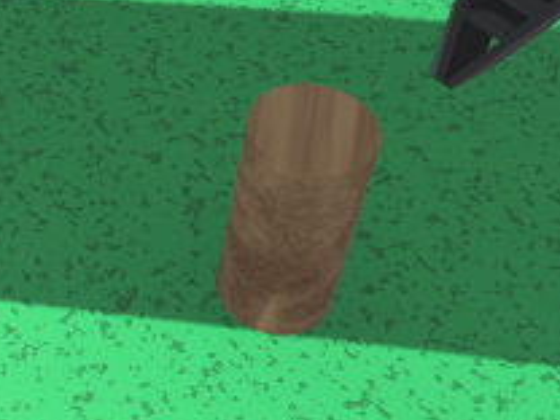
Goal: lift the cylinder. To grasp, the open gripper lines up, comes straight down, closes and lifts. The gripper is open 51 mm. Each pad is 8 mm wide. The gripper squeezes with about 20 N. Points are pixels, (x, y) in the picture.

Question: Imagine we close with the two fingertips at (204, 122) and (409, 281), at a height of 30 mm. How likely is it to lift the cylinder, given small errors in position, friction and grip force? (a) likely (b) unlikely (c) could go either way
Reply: a
